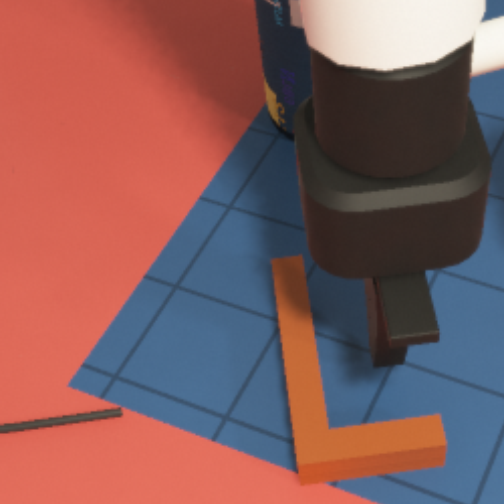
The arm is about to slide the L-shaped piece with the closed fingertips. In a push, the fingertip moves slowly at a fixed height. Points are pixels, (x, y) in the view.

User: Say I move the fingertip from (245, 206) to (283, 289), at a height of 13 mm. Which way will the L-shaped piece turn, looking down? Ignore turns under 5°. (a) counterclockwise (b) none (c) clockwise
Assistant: b

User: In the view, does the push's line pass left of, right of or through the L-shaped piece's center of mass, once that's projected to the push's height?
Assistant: Through it

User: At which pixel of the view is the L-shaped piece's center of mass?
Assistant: (325, 387)

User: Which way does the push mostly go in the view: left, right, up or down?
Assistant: down
